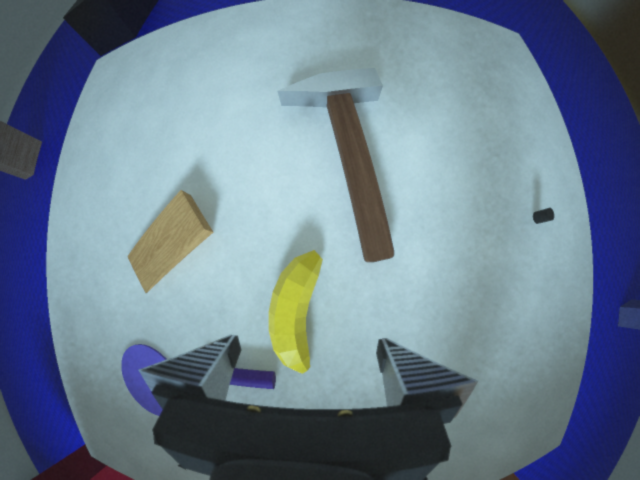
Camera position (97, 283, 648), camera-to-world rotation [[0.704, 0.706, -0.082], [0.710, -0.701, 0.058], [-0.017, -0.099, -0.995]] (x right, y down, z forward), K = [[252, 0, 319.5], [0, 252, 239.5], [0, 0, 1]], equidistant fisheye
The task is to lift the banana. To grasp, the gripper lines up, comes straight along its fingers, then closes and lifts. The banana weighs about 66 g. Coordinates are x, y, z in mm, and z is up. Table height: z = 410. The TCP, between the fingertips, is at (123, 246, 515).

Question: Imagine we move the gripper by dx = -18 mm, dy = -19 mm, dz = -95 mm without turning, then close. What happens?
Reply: It's held firmly, and lifts cleanly.

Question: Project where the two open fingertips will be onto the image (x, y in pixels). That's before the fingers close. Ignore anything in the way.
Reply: (246, 312) and (327, 314)

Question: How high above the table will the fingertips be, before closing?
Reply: 10 mm

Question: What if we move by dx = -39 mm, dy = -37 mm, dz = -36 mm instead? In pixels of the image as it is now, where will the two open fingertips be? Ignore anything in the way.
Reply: (189, 319) and (287, 327)

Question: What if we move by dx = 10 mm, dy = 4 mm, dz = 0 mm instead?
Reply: (257, 350) and (393, 351)

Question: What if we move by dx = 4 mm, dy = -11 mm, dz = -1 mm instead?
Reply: (232, 358) and (366, 363)

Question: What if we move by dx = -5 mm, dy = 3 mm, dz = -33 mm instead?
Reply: (253, 321) and (365, 323)

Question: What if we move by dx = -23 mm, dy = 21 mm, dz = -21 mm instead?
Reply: (248, 285) and (370, 287)

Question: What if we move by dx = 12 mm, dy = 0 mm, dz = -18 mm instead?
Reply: (262, 348) and (384, 349)

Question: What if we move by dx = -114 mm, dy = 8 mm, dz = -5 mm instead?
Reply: (146, 199) and (246, 193)

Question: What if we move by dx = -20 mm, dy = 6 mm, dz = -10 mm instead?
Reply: (229, 306) and (357, 310)
